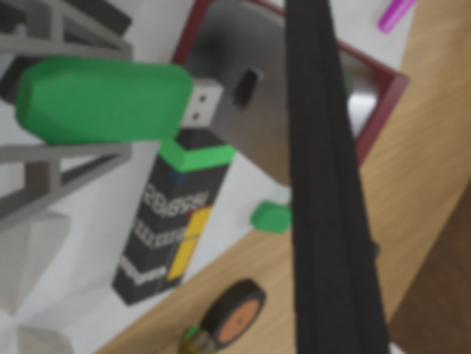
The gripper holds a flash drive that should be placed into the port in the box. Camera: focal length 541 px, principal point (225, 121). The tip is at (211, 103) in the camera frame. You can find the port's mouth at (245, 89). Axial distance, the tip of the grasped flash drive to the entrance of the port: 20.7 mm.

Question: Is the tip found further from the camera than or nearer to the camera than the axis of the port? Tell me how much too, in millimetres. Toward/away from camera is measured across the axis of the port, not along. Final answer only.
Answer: 4.7 mm nearer
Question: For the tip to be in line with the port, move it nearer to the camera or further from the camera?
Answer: further
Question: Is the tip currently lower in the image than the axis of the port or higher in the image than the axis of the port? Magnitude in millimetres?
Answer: 4.3 mm lower
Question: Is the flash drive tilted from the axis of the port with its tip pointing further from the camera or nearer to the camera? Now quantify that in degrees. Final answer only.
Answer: 7.6° nearer
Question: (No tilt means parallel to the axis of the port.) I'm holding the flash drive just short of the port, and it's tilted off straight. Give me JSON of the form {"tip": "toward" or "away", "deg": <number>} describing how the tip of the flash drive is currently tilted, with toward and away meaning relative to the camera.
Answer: {"tip": "toward", "deg": 7.6}
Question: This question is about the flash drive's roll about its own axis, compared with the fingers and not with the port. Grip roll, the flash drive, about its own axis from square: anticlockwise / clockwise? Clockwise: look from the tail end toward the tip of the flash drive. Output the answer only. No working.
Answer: clockwise
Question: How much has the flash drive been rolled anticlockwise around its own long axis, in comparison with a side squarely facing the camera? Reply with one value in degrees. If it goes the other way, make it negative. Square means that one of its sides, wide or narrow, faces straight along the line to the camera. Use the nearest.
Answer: -29.9
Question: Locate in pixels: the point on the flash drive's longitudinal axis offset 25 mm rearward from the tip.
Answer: (130, 102)
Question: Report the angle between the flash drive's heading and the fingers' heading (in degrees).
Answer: 7.6
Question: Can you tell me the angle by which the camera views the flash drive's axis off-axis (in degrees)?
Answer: 48.7
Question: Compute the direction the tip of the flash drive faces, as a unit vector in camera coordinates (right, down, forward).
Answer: [0.73, -0.01, 0.68]
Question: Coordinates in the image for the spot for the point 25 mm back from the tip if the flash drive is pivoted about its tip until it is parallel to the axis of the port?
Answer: (138, 101)
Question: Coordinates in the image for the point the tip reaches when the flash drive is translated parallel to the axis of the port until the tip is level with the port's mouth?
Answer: (257, 104)
